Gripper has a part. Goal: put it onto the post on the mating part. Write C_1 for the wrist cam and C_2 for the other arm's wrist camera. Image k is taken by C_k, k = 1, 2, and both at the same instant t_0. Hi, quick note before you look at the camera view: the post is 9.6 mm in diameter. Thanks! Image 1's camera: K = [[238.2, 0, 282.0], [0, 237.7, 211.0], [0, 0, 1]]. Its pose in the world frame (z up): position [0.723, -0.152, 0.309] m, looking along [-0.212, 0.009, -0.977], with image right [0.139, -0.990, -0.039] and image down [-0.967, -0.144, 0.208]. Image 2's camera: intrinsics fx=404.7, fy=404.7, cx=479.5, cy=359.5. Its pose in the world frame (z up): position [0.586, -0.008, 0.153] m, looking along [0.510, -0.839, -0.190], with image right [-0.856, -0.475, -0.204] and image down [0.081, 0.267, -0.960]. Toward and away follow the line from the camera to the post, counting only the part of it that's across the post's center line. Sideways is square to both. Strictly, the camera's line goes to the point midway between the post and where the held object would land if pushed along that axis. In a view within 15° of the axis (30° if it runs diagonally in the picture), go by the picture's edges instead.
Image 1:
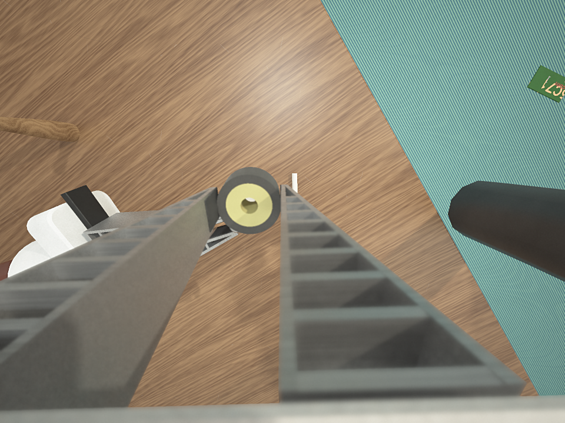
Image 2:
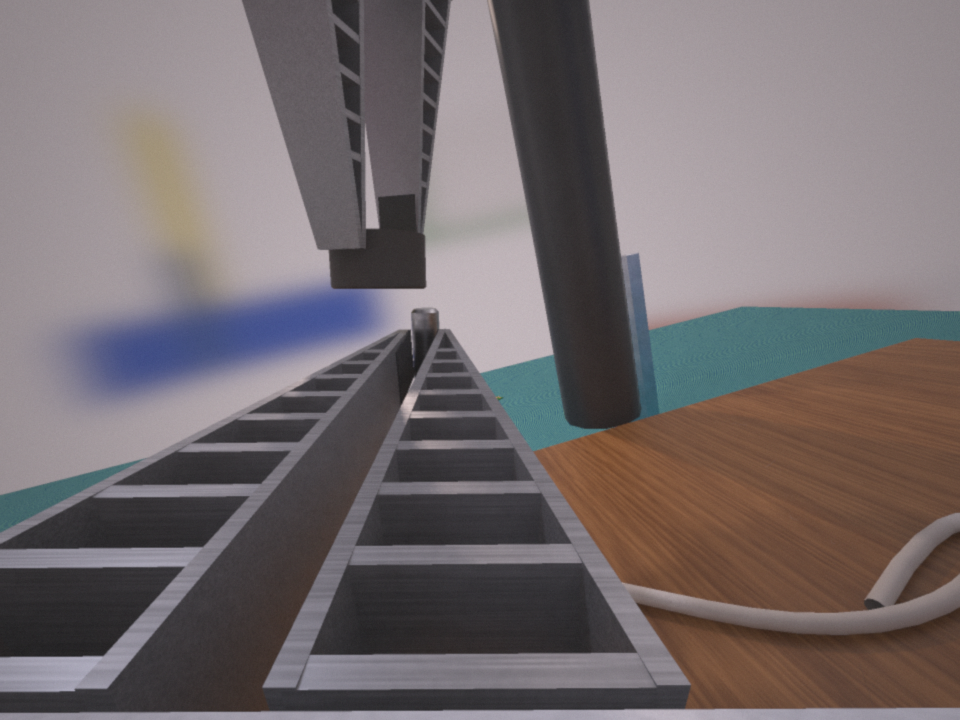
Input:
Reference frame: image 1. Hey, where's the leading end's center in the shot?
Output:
[251, 194]

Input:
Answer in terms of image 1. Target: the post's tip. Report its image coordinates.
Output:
[235, 227]

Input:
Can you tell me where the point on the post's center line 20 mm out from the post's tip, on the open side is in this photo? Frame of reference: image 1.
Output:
[230, 241]

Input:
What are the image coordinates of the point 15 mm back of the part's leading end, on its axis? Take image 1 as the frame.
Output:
[249, 202]

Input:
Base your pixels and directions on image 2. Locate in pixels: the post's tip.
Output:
[424, 308]

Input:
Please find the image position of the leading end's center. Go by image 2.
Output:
[380, 288]

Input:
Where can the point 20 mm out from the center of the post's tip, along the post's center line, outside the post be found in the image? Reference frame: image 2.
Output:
[422, 248]

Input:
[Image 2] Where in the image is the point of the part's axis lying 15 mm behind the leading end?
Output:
[378, 249]

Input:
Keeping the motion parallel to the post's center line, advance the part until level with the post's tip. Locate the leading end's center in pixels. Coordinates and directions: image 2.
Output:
[381, 304]

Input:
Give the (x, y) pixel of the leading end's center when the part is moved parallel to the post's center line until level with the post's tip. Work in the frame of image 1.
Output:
[252, 191]

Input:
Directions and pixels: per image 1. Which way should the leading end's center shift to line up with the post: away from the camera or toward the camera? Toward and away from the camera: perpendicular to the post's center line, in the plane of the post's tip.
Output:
away

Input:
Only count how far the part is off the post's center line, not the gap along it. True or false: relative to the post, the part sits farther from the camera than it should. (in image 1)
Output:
False

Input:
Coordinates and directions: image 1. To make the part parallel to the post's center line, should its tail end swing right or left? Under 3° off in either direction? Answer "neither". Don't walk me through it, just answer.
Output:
neither

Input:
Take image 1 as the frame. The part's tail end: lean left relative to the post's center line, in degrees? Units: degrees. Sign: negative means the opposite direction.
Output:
-2
